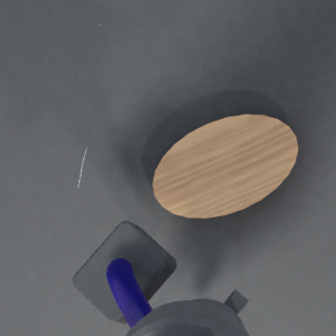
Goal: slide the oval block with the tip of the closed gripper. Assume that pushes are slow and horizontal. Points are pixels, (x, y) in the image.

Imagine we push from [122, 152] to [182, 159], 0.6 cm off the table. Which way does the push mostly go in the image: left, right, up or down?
right

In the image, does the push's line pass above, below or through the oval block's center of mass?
Through it

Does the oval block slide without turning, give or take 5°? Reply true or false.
true
